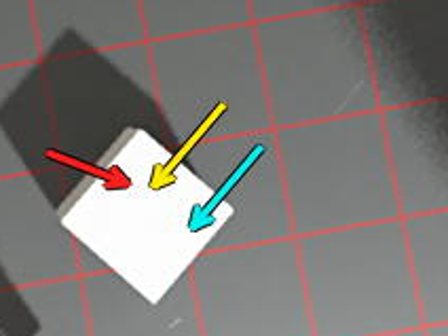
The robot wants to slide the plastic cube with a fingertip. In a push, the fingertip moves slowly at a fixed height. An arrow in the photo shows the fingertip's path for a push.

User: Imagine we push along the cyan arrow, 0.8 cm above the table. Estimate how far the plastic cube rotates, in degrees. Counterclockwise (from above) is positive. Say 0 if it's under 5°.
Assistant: -17
